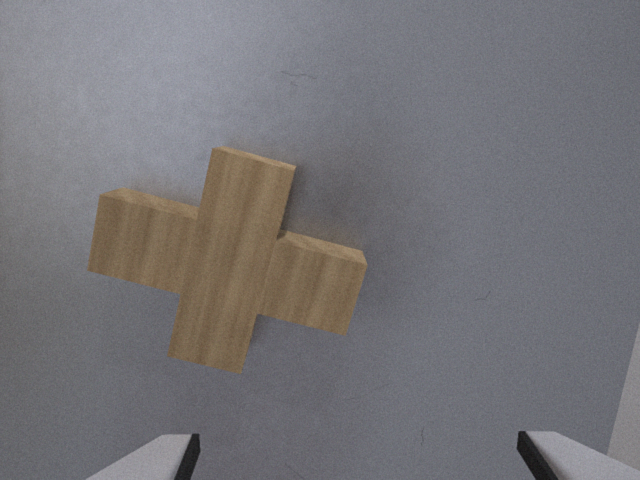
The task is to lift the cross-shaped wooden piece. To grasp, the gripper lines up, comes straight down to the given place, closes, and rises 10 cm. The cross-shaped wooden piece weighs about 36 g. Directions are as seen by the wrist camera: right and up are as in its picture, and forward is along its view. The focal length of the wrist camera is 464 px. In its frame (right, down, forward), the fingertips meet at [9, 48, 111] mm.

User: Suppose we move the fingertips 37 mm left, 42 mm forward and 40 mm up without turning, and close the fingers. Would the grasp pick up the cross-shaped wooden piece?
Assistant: No
